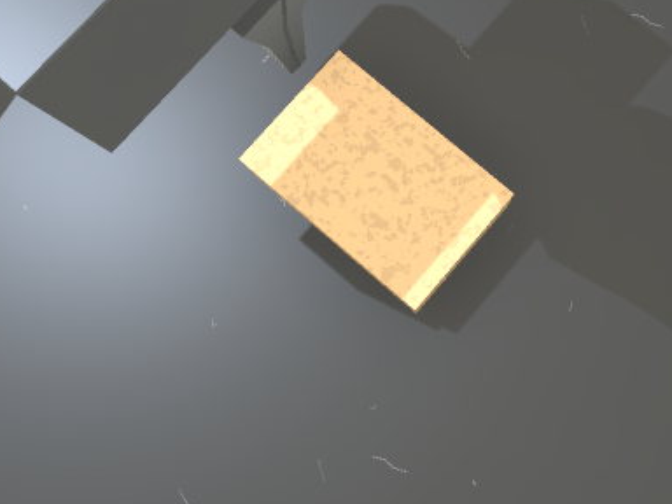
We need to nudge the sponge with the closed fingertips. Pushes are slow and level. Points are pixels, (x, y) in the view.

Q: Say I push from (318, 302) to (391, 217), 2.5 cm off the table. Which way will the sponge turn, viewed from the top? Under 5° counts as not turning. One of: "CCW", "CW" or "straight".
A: CCW
